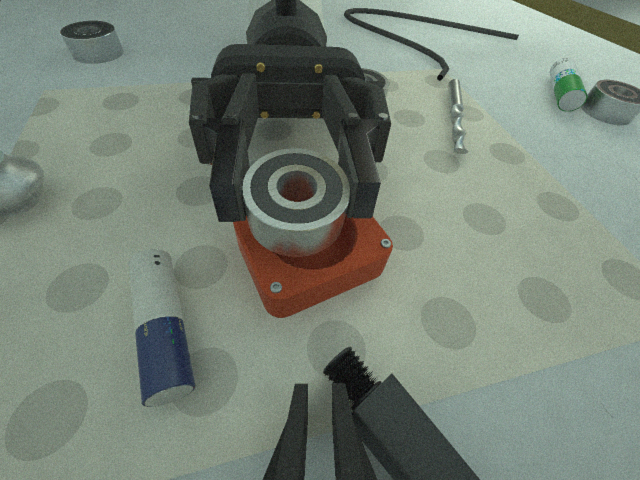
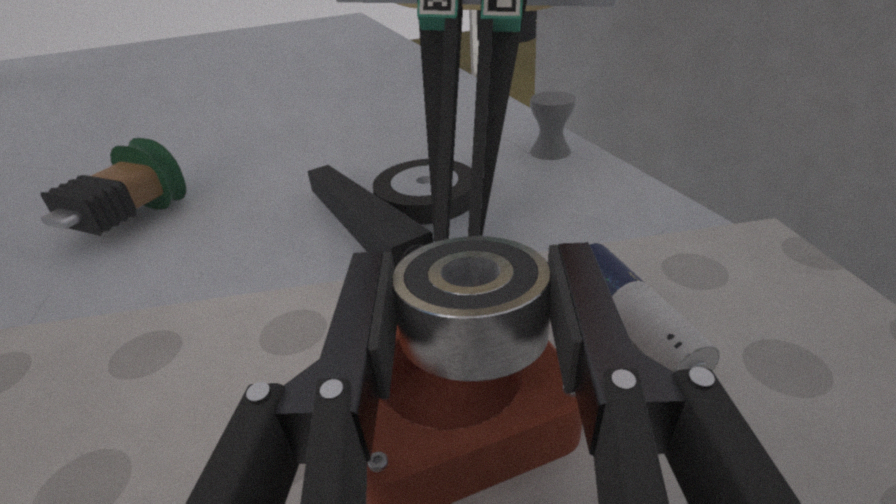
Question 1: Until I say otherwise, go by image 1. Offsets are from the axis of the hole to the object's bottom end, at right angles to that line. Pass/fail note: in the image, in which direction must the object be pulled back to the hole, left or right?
Right
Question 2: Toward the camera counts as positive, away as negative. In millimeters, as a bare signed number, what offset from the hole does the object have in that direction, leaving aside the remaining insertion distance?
2.2
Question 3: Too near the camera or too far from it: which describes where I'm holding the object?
Too near the camera.
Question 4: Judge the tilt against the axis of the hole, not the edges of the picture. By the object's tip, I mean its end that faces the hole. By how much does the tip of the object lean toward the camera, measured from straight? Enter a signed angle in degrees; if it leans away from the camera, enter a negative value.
-6°
